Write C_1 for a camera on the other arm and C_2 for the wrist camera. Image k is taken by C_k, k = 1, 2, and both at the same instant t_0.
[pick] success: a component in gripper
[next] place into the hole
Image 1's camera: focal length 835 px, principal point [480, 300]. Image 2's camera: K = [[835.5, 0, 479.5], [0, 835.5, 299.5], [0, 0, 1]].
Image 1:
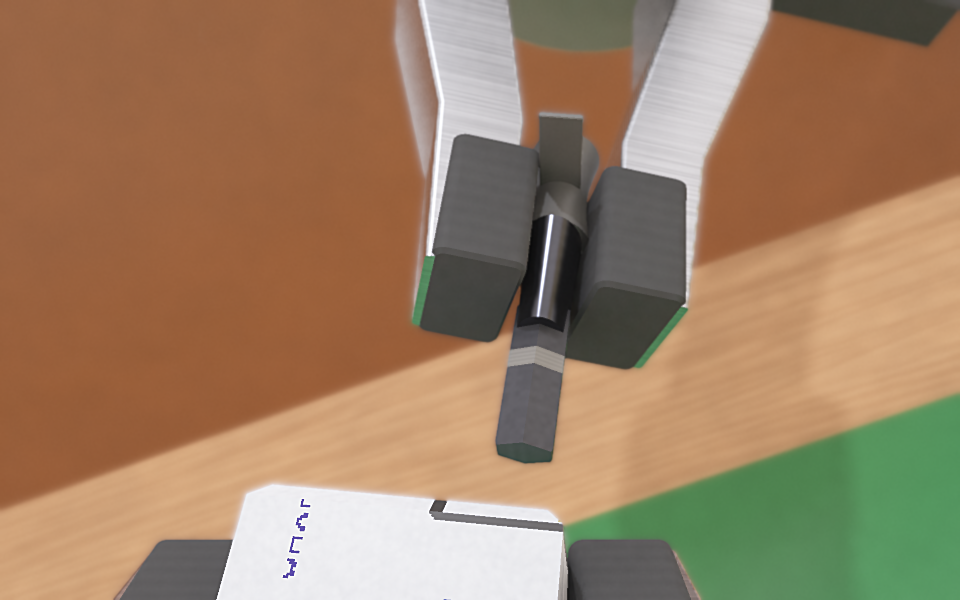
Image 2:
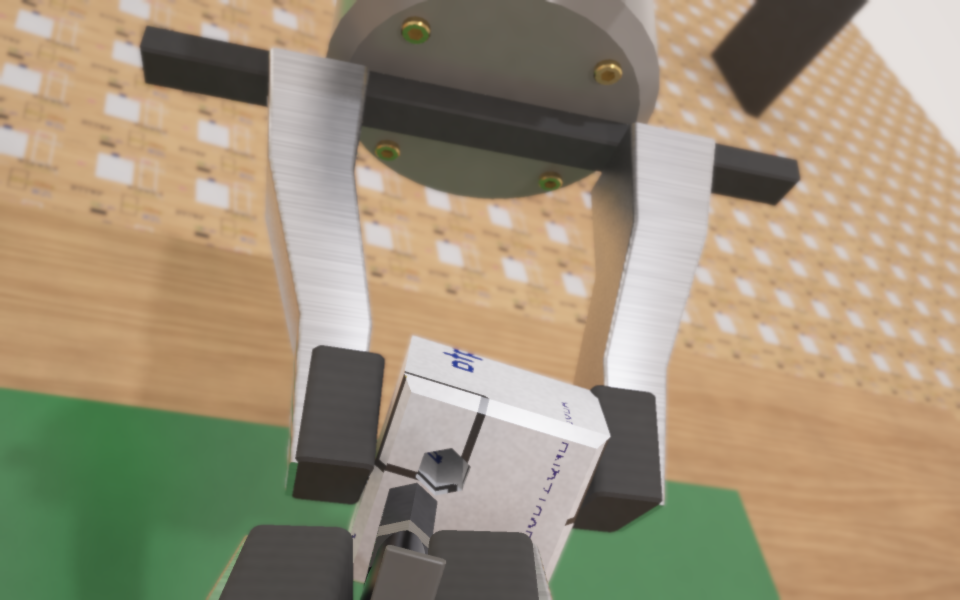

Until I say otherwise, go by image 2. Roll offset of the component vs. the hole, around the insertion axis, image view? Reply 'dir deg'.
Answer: ccw 3
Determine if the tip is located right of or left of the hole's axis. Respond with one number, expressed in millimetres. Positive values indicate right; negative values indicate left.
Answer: -3.7
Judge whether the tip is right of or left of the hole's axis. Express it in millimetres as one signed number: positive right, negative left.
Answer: -3.7
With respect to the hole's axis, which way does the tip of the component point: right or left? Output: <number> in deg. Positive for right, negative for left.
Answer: +2
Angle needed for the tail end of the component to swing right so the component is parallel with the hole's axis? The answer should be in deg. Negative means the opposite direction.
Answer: +2
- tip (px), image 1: [523, 453]
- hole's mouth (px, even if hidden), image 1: [477, 532]
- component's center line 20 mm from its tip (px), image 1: [547, 289]
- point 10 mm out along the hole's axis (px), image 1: [489, 437]
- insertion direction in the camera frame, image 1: [-0.13, 0.85, -0.51]
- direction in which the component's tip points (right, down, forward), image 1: [-0.16, 0.86, -0.49]
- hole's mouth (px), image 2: [443, 471]
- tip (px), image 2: [410, 505]
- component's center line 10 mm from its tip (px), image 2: [400, 552]
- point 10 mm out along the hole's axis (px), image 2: [440, 513]
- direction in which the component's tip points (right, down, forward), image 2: [0.02, -0.28, 0.96]
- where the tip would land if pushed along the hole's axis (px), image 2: [415, 470]
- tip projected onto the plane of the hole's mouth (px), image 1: [514, 538]
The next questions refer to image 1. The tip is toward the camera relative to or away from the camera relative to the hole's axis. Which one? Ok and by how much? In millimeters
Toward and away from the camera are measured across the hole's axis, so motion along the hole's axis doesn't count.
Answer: 0.4 mm away
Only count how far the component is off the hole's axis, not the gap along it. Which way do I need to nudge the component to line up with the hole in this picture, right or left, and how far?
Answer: Left, 3.7 mm
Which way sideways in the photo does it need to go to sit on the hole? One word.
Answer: left
